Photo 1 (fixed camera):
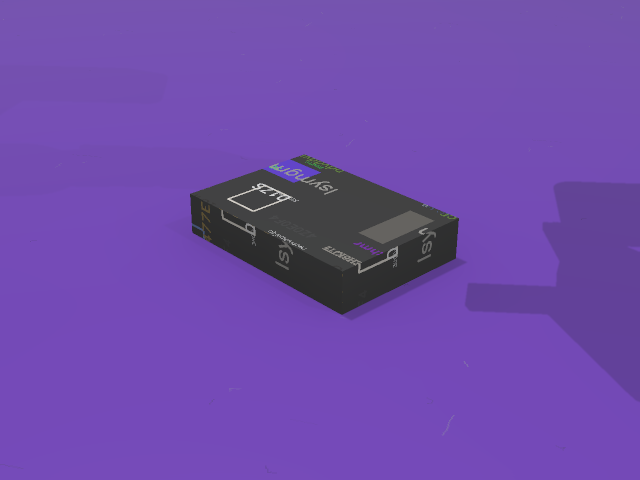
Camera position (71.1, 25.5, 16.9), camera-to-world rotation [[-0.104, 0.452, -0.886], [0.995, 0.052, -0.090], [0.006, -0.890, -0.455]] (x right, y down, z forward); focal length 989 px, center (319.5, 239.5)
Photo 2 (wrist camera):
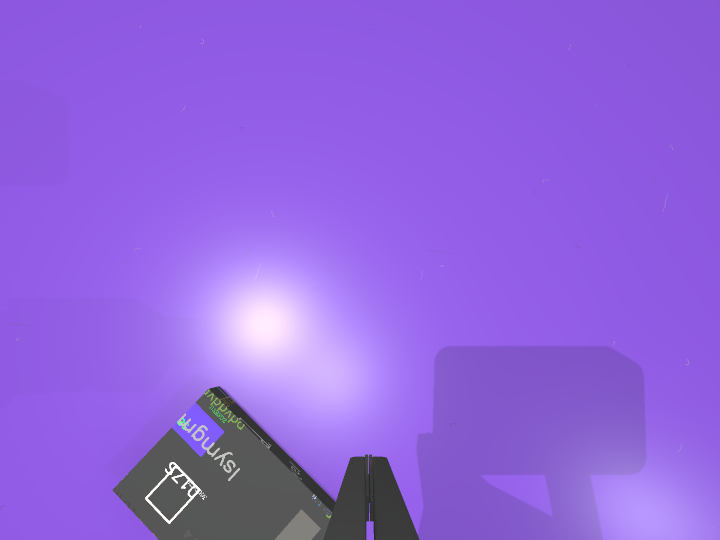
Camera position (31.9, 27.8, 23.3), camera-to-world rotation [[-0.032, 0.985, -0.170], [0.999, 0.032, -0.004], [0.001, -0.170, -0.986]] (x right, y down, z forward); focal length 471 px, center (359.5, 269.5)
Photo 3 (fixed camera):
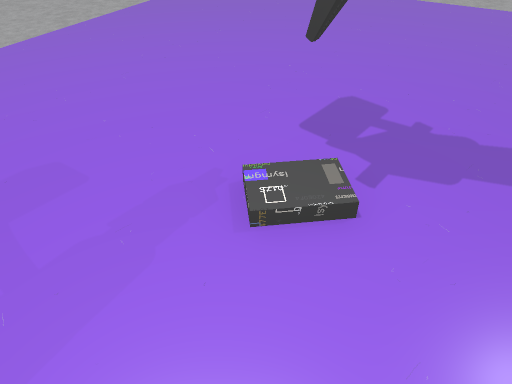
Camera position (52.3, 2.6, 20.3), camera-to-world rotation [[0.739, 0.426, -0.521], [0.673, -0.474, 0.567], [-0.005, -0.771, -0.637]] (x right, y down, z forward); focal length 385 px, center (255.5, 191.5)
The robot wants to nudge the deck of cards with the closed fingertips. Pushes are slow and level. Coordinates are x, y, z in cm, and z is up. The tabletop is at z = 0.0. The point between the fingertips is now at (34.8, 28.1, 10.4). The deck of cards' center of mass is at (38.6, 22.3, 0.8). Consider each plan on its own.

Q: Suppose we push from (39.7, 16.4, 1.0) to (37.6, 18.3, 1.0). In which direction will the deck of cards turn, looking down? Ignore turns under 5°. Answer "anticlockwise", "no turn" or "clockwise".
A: clockwise

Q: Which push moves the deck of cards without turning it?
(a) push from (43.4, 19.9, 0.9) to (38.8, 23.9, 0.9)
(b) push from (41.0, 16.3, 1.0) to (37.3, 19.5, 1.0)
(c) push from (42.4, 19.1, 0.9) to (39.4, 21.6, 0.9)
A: (c)

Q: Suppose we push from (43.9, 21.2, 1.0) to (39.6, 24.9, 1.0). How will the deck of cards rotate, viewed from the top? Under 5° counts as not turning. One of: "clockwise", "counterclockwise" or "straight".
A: counterclockwise

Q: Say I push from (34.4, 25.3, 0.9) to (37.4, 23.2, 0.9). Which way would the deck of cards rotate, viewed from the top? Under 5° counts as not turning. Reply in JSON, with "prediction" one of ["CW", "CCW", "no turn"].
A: {"prediction": "no turn"}

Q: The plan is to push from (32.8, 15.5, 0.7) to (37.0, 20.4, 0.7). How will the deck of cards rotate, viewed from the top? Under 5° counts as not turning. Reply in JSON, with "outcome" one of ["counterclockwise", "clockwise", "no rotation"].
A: {"outcome": "no rotation"}

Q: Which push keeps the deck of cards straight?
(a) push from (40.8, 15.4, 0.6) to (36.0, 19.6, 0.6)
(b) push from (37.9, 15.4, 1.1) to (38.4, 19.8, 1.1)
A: (b)

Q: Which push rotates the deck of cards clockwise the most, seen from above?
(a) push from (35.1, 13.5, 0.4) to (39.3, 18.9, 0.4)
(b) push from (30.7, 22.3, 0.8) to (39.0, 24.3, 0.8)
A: (b)

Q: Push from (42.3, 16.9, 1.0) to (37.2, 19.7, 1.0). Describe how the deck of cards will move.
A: It slides, and turns clockwise by about 25° (seen from above).

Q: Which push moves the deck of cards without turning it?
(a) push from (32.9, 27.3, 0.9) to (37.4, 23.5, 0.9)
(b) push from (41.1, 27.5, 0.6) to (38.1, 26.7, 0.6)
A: (a)
